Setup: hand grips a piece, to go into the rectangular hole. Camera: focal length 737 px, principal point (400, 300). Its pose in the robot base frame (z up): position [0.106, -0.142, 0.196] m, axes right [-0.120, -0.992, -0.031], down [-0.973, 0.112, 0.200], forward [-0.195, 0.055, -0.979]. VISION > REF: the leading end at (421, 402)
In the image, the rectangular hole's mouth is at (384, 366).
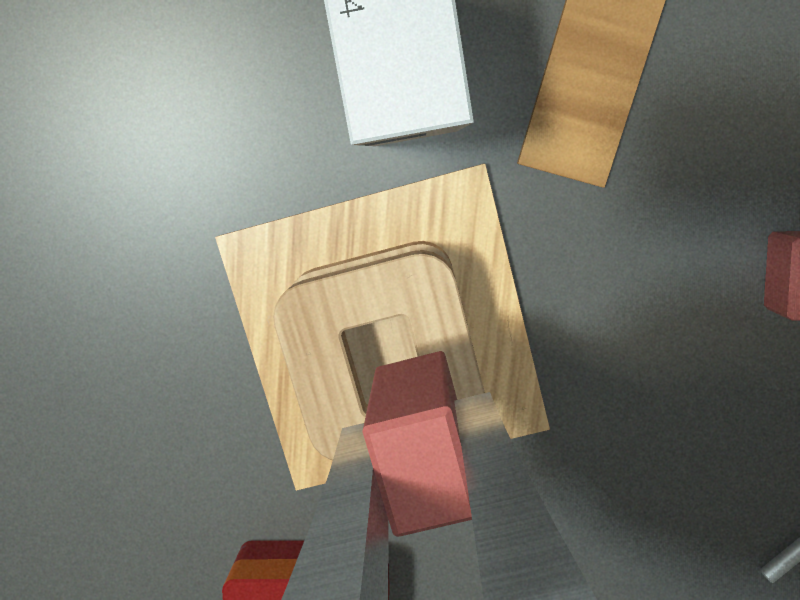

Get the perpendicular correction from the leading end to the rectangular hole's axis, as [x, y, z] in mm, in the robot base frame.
[3.9, 8.3, 0.0]

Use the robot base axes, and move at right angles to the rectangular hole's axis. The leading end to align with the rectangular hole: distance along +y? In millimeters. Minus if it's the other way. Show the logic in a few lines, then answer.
Move right ≈ -9.0 mm, along [-0.21, -0.98, 0.00]
Move to the far side ≈ -2.1 mm, along [-0.98, 0.21, 0.00]
y: -9.0 × -0.98 + -2.1 × 0.21 = 8.4 mm
Final answer: +8.4

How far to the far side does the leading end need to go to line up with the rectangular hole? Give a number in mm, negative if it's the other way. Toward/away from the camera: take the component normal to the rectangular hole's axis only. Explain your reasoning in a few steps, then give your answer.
Leading end at (421, 402), rectangular hole at (384, 366)
Gap along the axis ≈ 16.9 mm
Pushed straight in, it lands at (421, 378)
Its miss has a component of 8.4 px to the far side
Scale that way ≈ 4.06 px/mm
Offset = 8.4 / 4.06 = 2.1 mm
Final answer: -2.1

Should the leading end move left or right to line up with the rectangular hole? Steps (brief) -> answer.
Leading end at (421, 402), rectangular hole at (384, 366)
Gap along the axis ≈ 16.9 mm
Pushed straight in, it lands at (421, 378)
Its miss has a component of 37.9 px right
Scale that way ≈ 4.23 px/mm
Offset = 37.9 / 4.23 = 9.0 mm
Final answer: Left

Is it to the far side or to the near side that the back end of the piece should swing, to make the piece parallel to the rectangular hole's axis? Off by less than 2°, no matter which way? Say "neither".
neither

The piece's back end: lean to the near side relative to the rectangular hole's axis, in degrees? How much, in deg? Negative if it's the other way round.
0
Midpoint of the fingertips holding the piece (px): (421, 426)
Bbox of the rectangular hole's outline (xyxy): [339, 314, 429, 416]
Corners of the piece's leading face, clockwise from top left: (380, 369), (440, 354), (461, 434), (403, 448)
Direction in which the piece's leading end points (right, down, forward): [0.03, -0.20, 0.98]
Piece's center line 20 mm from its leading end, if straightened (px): (421, 438)
